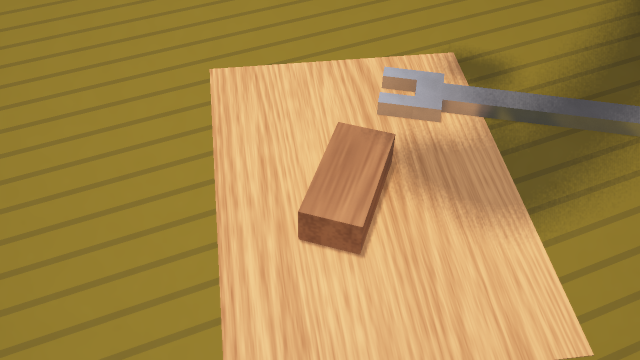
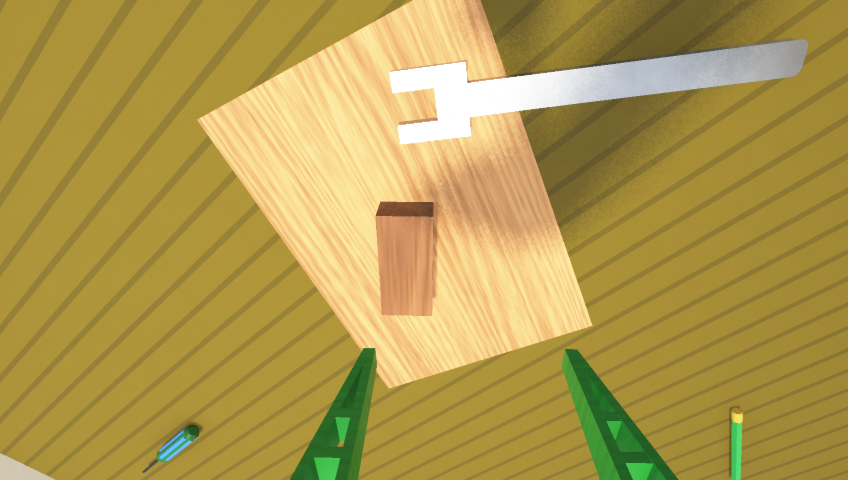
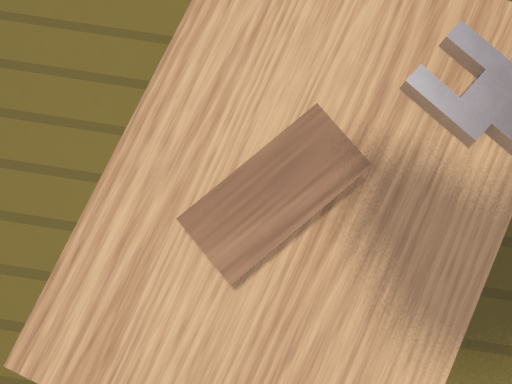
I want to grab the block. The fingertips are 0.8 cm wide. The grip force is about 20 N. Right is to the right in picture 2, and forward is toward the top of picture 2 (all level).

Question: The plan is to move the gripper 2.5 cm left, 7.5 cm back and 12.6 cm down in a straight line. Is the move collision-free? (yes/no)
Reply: yes
